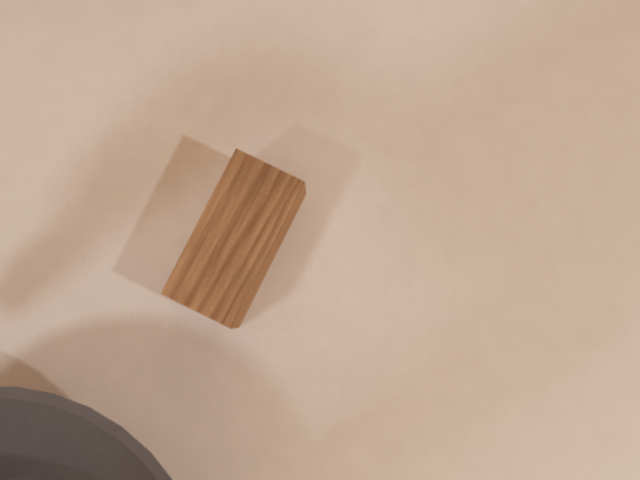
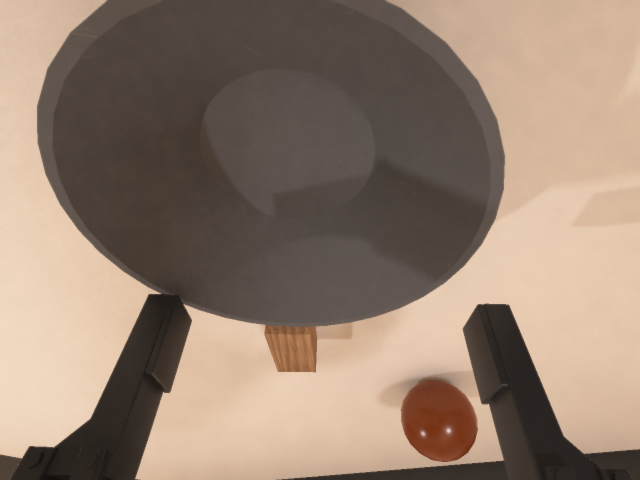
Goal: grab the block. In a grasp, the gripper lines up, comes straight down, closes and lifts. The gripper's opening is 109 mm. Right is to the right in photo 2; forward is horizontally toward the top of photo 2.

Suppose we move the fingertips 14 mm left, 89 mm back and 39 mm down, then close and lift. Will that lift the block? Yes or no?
Yes
